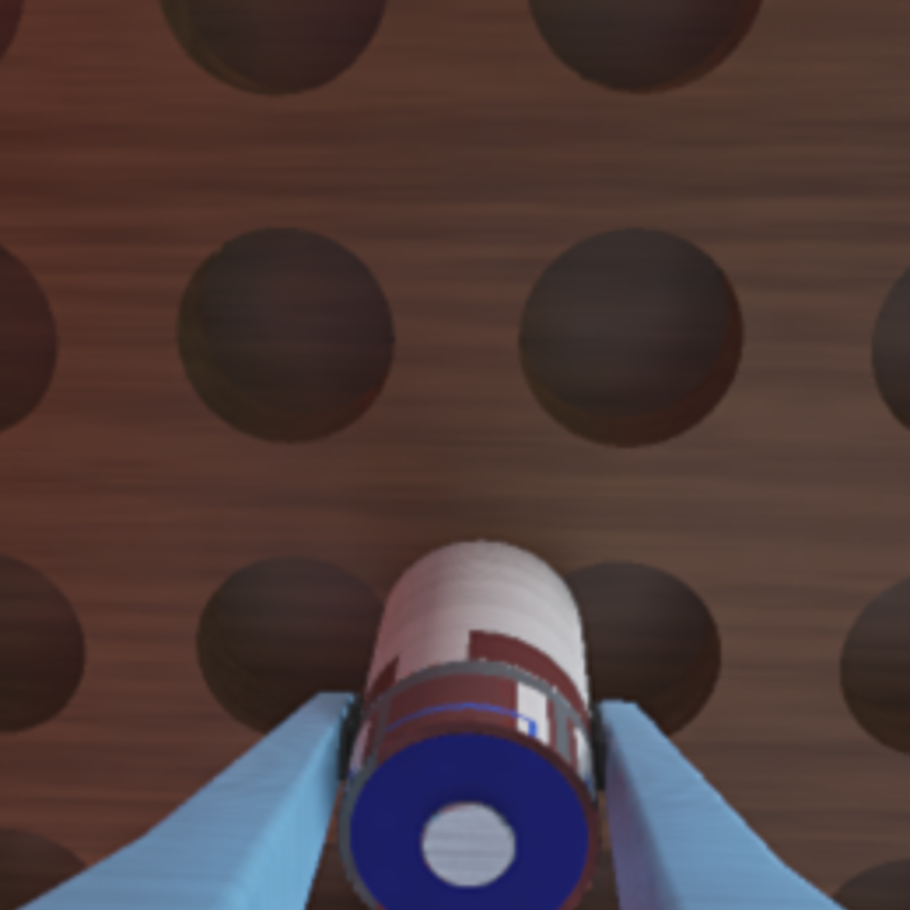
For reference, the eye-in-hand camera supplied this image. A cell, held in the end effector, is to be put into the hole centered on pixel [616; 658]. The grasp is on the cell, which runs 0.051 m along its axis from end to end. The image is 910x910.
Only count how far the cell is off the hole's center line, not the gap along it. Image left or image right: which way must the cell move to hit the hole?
Image right

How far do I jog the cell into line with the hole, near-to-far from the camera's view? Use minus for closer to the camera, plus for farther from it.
+5 mm

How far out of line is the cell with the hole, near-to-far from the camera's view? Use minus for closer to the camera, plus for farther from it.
-5 mm
